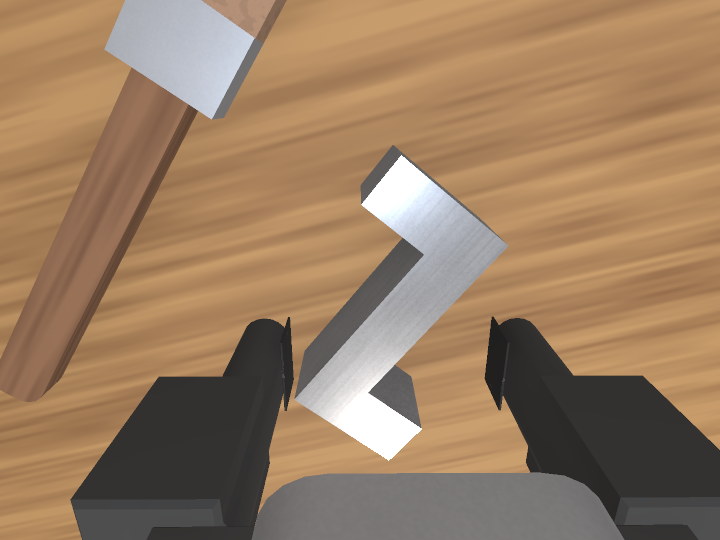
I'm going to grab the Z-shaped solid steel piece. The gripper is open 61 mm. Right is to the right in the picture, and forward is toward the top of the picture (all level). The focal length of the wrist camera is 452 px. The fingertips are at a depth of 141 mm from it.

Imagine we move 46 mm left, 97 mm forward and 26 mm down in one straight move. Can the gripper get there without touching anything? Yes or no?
No

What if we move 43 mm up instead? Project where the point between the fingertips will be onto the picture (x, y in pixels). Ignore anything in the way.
[403, 448]

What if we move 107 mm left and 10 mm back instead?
[53, 376]

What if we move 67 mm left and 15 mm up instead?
[153, 377]

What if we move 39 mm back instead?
[386, 448]
